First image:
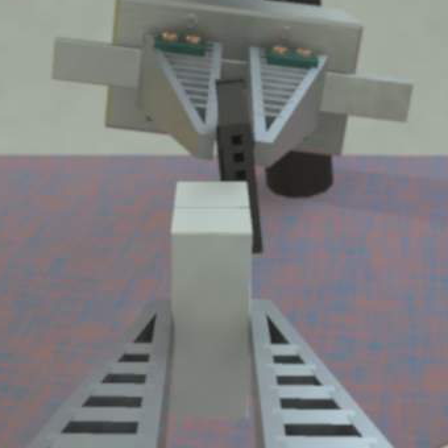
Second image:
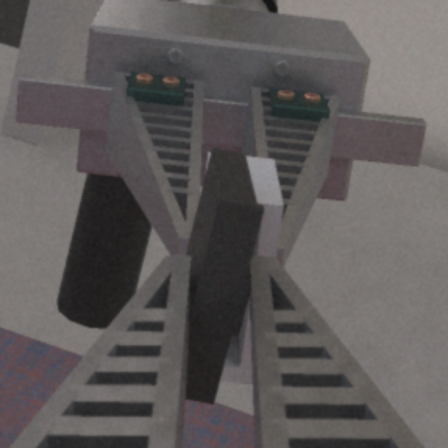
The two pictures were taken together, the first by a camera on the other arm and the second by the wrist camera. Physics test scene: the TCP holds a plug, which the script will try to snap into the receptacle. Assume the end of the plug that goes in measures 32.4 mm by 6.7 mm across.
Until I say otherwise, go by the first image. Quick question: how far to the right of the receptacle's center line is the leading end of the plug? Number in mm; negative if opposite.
7.5
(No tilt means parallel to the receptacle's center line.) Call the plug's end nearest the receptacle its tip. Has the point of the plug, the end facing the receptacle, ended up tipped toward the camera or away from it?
Away from it
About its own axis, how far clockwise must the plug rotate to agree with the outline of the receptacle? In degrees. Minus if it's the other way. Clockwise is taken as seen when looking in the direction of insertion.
-6
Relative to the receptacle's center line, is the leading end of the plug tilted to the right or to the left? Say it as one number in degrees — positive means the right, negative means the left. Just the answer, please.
1
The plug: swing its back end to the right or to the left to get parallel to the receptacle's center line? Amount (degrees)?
right, 1°
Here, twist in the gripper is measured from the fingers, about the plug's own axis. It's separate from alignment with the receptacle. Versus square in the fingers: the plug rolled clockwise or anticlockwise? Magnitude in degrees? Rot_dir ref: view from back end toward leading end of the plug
clockwise, 13°
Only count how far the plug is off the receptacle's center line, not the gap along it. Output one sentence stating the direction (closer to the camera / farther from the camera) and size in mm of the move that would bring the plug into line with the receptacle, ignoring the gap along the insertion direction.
Move it 15.5 mm farther from the camera.
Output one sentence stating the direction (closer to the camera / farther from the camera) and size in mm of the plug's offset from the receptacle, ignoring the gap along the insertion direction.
The plug is 15.5 mm closer to the camera.
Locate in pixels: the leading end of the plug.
[242, 192]
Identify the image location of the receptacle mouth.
[211, 266]
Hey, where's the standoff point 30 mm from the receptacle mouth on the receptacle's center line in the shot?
[211, 209]
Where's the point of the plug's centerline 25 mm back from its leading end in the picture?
[236, 146]
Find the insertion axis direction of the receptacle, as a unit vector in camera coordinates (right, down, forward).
[-0.02, 0.29, -0.96]
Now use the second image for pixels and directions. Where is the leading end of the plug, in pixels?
[209, 229]
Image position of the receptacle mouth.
[233, 294]
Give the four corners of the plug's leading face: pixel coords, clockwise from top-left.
[212, 146], [246, 153], [207, 310], [173, 303]
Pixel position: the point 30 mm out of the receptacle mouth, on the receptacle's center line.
[239, 390]
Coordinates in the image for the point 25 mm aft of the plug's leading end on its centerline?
[215, 291]
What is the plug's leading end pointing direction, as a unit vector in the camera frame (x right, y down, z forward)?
[-0.05, -0.16, 0.99]
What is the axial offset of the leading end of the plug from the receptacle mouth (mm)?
4.7 mm
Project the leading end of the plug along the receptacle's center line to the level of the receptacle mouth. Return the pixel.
[209, 218]
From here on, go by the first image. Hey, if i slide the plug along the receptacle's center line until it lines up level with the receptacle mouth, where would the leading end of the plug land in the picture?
[243, 201]
